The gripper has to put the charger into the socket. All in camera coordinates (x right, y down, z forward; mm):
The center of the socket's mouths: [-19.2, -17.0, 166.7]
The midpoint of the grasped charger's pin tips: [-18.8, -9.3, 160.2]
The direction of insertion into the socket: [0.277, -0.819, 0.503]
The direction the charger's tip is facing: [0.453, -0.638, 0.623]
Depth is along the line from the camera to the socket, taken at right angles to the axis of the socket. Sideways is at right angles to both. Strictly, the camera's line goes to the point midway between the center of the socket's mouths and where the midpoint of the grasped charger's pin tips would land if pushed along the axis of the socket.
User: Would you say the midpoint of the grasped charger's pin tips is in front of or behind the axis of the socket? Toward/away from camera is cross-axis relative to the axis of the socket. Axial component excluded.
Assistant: In front
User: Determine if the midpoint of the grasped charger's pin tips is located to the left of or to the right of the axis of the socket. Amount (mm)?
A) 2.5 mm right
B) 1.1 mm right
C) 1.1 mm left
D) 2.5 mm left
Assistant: A
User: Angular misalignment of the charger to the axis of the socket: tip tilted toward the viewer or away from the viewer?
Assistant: Away
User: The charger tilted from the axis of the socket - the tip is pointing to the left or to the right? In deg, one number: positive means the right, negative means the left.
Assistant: 14
